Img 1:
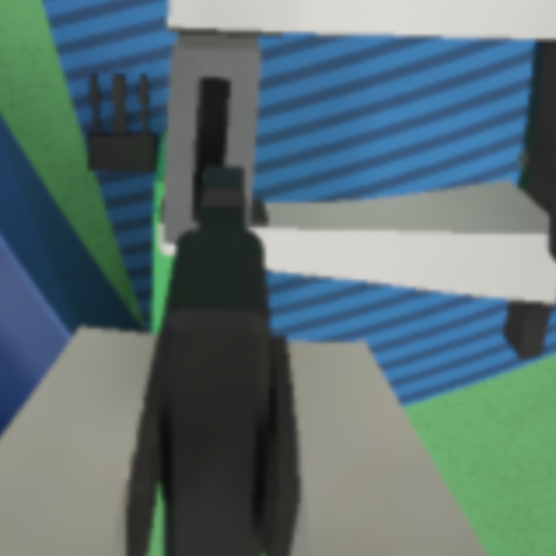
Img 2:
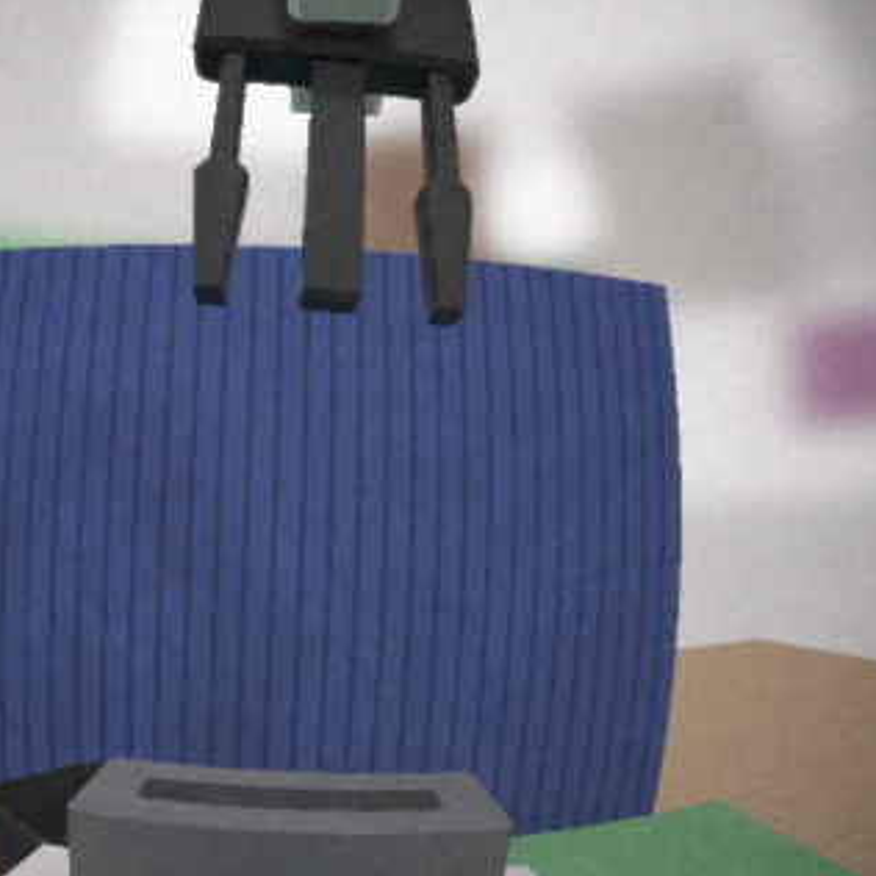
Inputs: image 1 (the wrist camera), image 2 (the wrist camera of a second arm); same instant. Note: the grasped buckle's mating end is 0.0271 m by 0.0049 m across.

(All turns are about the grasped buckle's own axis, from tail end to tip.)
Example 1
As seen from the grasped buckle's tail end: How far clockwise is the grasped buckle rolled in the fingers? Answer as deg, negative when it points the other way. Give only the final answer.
-3
